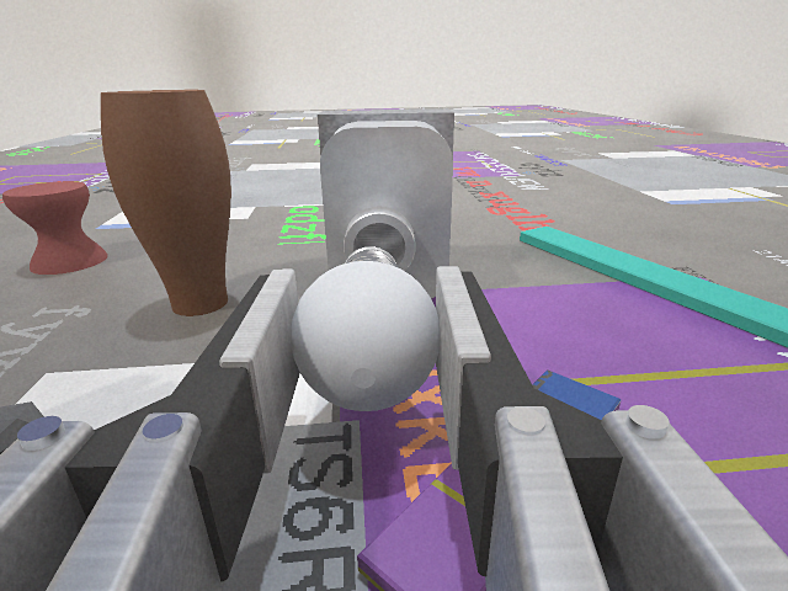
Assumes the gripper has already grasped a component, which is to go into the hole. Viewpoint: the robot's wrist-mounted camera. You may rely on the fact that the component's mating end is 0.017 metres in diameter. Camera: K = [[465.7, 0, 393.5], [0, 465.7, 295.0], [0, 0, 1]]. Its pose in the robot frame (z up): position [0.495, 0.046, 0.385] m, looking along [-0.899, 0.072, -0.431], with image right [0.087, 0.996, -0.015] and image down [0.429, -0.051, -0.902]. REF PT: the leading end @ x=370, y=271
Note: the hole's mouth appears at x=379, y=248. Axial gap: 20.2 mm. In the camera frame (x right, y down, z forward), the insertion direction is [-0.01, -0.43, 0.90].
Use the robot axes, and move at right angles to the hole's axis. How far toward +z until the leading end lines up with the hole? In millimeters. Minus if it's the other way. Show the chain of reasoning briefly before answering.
Move to the right ≈ 2.2 mm, along [0.08, 0.99, -0.10]
Move further from the camera ≈ -0.5 mm, along [-0.01, -0.10, -1.00]
z: 2.2 × -0.1 + -0.5 × -1.0 = 0.3 mm
Final answer: +0.3

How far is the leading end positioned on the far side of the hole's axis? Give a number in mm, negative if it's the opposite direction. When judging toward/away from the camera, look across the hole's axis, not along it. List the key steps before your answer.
Leading end at x=370, y=271, hole at x=379, y=248
Gap along the axis ≈ 20.2 mm
Pushed straight in, it lands at x=373, y=248
Its miss has a component of 1.3 px further from the camera
Scale that way ≈ 2.78 px/mm
Offset = 1.3 / 2.78 = 0.5 mm
Final answer: +0.5

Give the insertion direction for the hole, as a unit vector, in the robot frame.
[-1.00, 0.08, 0.00]

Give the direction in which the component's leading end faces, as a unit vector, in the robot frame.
[-1.00, 0.07, 0.00]

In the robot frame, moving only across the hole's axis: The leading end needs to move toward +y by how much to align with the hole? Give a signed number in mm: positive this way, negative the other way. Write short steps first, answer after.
Move to the right ≈ 2.2 mm, along [0.08, 0.99, -0.10]
Move further from the camera ≈ -0.5 mm, along [-0.01, -0.10, -1.00]
y: 2.2 × 0.99 + -0.5 × -0.1 = 2.2 mm
Final answer: +2.2

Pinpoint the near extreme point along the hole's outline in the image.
x=381, y=222

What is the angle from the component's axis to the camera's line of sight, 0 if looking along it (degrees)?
23 deg

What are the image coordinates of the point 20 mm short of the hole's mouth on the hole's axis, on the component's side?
x=378, y=270

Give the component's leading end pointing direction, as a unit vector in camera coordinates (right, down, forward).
[-0.02, -0.43, 0.90]

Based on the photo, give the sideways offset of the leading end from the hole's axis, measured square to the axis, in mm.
2.2 mm
